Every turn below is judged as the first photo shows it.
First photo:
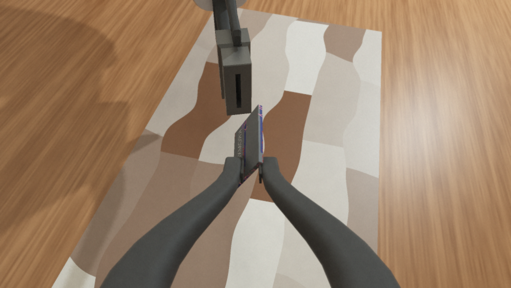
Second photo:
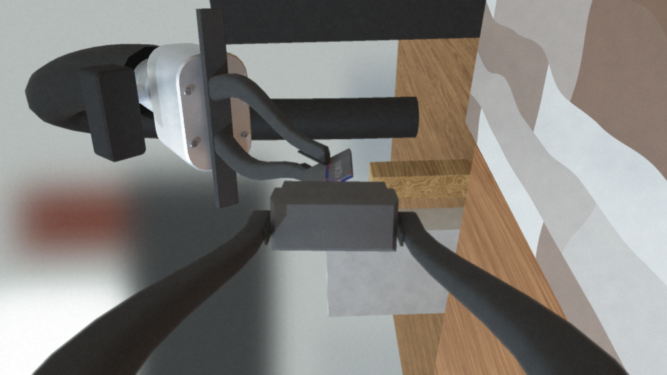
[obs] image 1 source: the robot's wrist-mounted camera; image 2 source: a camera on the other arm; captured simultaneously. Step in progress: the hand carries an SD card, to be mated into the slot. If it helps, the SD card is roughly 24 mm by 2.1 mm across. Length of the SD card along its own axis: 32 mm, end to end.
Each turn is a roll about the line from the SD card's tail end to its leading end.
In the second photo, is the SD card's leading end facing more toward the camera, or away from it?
toward

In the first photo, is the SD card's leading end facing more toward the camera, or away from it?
away

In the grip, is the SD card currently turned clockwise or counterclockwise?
clockwise
